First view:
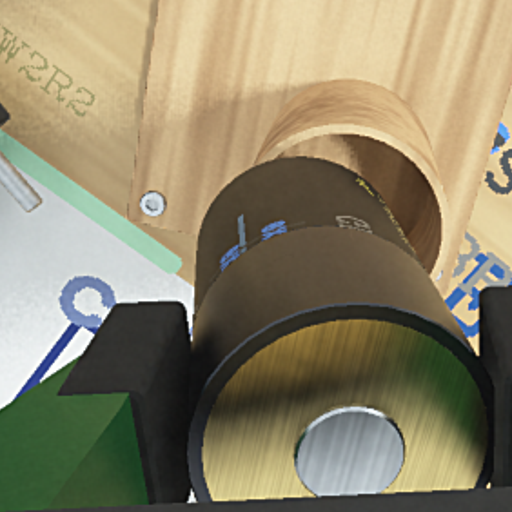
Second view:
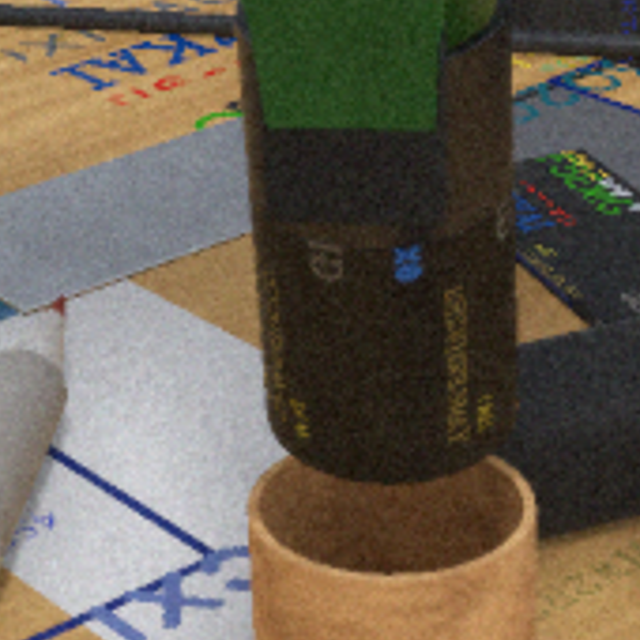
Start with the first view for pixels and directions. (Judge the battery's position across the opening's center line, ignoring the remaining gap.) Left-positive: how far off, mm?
6.8 mm
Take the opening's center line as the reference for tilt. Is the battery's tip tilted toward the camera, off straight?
No.
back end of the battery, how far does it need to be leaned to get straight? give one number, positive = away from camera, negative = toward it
+2°
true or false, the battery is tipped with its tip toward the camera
false
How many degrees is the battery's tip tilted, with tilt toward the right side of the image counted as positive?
-8°
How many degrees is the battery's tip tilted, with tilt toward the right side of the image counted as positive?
-8°
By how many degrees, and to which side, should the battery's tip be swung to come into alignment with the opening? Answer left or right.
8 degrees, right
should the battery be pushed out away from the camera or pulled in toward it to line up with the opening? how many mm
pulled in toward the camera, 1.6 mm
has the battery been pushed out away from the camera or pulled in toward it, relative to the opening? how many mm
pushed out away from the camera, 1.6 mm
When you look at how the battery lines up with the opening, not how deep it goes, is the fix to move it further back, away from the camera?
No
